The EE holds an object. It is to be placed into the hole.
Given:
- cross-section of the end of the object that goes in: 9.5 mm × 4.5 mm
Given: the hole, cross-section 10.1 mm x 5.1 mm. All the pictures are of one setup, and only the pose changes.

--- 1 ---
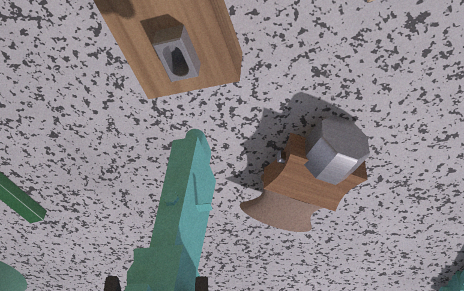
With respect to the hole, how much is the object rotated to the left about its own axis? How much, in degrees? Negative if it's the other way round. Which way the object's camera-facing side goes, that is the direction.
-1.3
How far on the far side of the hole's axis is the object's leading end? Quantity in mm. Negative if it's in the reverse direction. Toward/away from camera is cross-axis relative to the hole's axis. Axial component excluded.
+2
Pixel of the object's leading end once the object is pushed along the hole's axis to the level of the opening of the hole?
[209, 75]
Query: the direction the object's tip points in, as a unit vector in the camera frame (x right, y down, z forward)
[0.13, -0.67, 0.73]

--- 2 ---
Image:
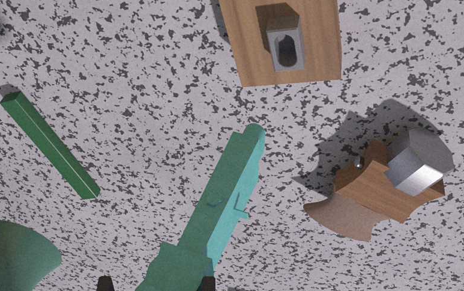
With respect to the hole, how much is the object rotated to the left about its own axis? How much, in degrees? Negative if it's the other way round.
-12.2
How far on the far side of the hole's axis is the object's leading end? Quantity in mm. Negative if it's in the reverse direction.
+2
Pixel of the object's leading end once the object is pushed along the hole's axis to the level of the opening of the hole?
[271, 56]
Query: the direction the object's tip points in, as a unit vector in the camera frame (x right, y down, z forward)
[0.40, -0.70, 0.59]
